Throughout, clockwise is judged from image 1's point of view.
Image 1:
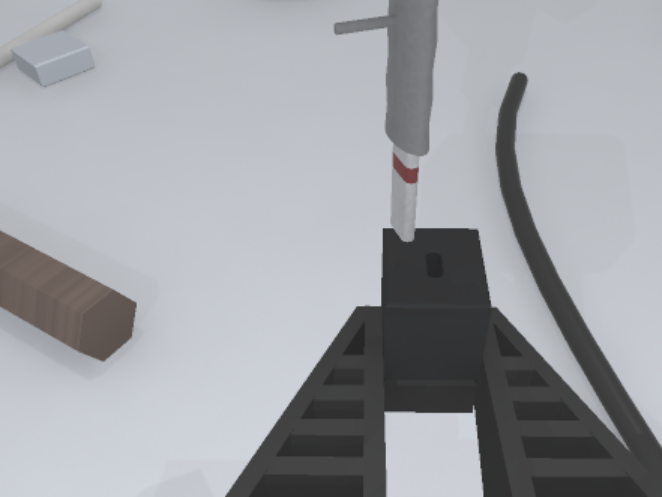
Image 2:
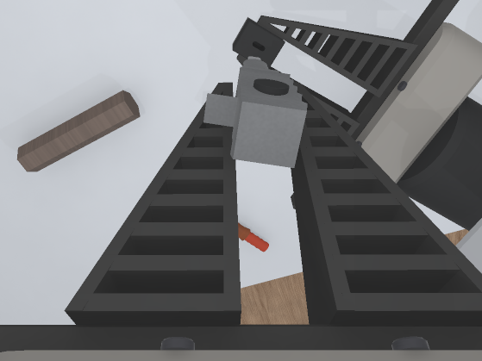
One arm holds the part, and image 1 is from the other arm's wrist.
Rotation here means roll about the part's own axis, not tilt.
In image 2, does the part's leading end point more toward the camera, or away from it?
Away

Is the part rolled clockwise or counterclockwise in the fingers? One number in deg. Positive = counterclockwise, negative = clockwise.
-8

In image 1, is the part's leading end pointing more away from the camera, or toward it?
Away
